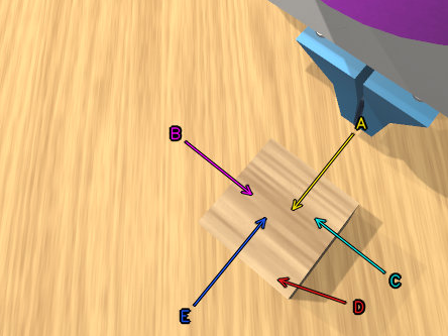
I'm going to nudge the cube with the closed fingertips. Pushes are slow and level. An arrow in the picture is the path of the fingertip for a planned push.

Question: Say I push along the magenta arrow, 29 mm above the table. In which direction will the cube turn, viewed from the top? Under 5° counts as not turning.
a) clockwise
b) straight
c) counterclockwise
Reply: b
